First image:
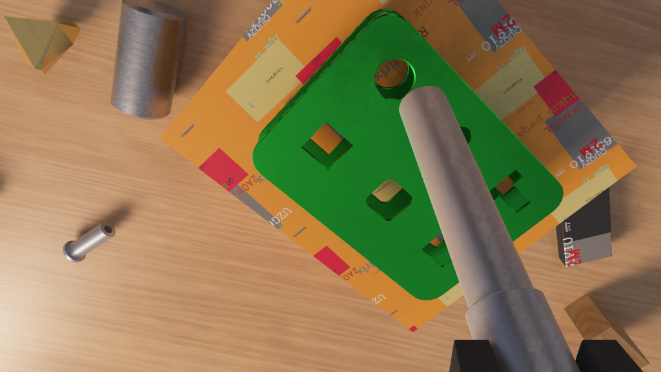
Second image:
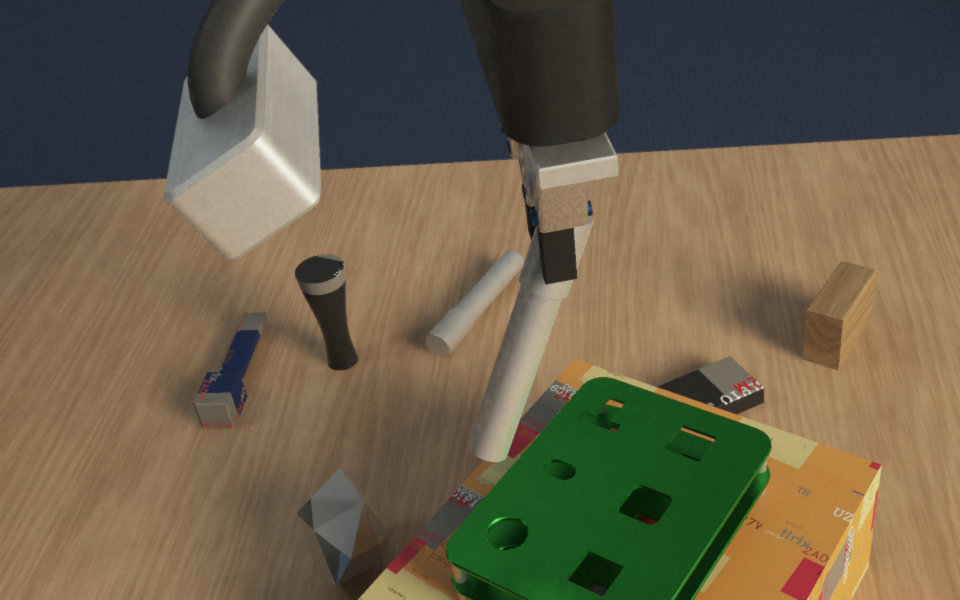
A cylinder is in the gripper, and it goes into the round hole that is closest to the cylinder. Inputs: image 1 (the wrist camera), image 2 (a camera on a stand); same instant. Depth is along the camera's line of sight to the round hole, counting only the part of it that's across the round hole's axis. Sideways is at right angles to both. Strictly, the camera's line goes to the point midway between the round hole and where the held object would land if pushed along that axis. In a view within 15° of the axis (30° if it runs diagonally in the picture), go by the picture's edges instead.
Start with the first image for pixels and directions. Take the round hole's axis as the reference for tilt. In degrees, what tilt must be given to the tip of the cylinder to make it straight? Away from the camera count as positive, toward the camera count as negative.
+26°
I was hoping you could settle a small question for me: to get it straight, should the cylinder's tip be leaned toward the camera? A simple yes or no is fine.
No
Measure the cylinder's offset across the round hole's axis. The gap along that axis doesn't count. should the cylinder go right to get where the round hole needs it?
no
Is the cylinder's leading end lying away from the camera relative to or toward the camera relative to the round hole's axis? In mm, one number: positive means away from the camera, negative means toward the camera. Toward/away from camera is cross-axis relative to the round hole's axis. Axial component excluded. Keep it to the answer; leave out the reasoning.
0.0
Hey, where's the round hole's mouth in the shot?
(394, 79)
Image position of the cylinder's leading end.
(422, 104)
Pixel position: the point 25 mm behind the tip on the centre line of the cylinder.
(447, 166)
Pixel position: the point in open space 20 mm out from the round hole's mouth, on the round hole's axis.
(401, 93)
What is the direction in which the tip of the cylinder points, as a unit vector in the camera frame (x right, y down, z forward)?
[-0.15, -0.77, 0.62]
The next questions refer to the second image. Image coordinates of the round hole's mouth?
(507, 532)
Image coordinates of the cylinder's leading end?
(487, 449)
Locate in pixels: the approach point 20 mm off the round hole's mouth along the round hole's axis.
(501, 495)
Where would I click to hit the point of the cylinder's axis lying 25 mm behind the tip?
(507, 390)
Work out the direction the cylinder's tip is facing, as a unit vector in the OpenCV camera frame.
[-0.28, 0.87, 0.40]
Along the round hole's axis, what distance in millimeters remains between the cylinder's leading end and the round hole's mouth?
40.7 mm
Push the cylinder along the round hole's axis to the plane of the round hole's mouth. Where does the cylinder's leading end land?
(500, 527)
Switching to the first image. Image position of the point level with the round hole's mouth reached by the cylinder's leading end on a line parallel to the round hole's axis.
(403, 73)
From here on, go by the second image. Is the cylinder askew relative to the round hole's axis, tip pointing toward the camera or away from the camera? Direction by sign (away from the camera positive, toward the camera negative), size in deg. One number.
-10
